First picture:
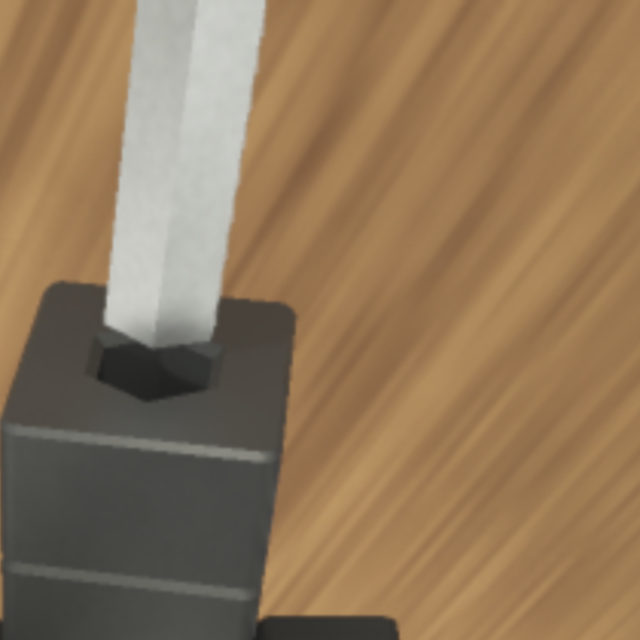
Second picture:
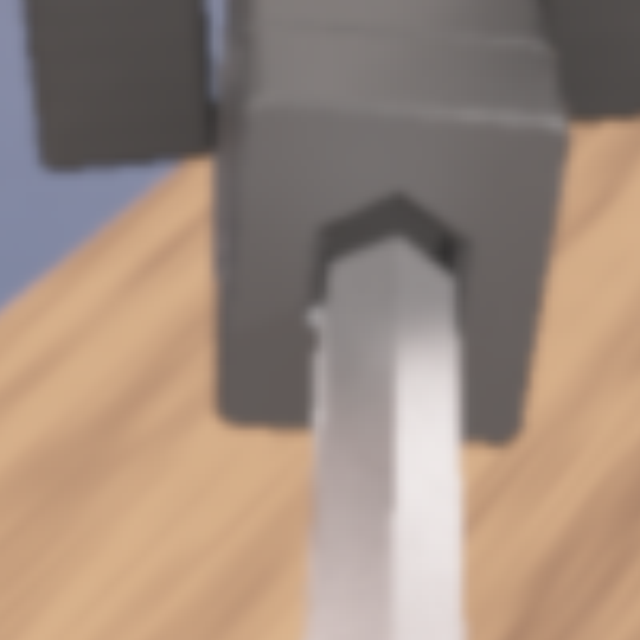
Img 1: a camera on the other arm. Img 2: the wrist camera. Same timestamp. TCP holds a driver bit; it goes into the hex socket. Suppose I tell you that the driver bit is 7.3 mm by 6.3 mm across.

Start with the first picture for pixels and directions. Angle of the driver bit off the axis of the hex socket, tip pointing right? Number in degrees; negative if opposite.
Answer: -3
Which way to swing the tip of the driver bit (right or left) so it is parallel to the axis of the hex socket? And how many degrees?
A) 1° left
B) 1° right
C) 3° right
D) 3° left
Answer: C
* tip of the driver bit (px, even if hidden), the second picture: [386, 302]
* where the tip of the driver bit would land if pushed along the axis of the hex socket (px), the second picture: [384, 281]
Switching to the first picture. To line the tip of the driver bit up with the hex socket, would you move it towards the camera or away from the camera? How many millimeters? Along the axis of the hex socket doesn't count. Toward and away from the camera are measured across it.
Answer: 0.0 mm
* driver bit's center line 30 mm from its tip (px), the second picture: [381, 591]
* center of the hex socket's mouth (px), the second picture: [387, 280]
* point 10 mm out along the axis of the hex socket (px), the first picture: [166, 203]
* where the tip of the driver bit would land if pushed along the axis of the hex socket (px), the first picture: [158, 359]
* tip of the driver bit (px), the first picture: [160, 323]
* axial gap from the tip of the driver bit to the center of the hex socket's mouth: 2.5 mm
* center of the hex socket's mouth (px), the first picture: [155, 360]
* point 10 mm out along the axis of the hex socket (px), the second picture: [396, 366]
